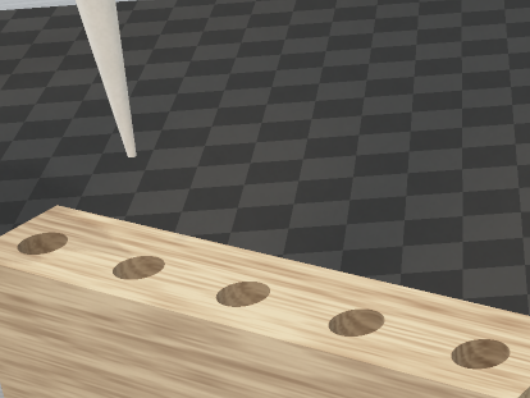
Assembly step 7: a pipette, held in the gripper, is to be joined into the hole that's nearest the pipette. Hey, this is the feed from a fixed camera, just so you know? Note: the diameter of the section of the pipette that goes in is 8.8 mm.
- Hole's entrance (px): (138, 267)
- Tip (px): (132, 155)
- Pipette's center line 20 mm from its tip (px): (110, 64)
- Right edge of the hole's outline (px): (164, 262)
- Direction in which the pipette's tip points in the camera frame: [0.07, 0.80, 0.59]
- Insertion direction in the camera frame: [0.07, 0.84, 0.53]
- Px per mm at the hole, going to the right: 4.8
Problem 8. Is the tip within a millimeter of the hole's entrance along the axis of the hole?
No
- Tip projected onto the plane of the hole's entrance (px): (155, 269)
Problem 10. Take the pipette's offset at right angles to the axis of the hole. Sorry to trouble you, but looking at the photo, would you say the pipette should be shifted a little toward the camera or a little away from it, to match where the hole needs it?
away
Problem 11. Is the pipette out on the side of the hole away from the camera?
No
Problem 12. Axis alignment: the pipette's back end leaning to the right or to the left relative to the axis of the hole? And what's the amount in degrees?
Left, 1°
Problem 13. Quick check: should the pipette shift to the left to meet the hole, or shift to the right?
It should shift to the left.
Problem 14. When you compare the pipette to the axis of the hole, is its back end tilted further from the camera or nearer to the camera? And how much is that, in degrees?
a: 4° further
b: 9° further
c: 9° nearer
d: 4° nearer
d
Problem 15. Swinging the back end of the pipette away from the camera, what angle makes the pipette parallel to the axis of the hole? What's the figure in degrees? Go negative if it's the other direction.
4
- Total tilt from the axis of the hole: 4°
